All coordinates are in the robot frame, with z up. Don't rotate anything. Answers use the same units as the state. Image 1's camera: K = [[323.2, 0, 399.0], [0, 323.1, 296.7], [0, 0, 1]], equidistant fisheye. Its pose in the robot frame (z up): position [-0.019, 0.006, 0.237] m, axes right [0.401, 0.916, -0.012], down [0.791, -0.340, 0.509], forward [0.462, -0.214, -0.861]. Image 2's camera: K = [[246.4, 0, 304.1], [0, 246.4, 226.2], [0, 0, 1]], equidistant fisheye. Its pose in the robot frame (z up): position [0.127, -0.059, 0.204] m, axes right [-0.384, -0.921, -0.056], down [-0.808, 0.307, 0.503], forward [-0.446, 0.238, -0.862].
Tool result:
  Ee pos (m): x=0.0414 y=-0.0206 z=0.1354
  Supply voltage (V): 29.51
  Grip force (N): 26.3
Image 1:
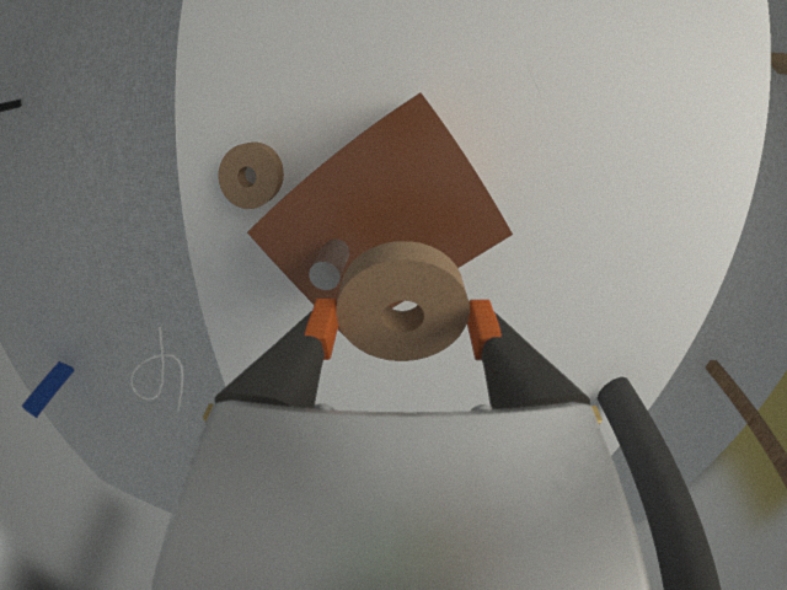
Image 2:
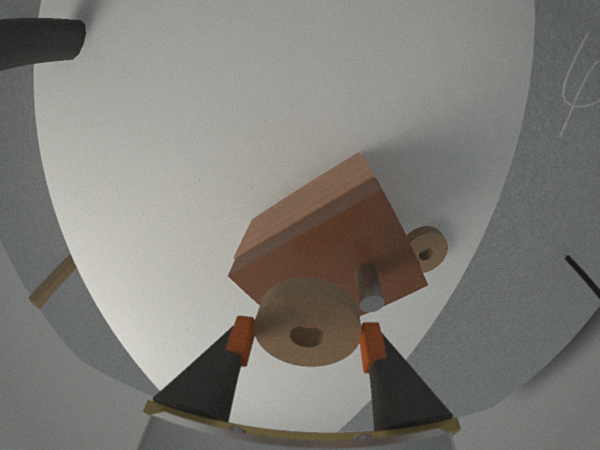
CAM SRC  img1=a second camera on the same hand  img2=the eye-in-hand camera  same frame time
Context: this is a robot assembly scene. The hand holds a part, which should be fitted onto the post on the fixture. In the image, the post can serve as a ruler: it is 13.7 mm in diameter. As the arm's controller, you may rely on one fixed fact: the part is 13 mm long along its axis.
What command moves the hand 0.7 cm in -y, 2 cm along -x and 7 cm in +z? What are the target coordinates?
x=0.0214 y=-0.0276 z=0.2054
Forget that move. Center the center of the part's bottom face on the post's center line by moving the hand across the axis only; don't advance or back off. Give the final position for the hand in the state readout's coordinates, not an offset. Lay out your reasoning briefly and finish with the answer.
Now at x=0.0414 y=-0.0206 z=0.1354
Move by x=-0.0158 y=-0.0297 z=0.0000
x: 0.0414 - 0.0158 = 0.0256
y: -0.0206 - 0.0297 = -0.0503
z: 0.1354 + 0.0000 = 0.1354
So: x=0.0256 y=-0.0503 z=0.1354
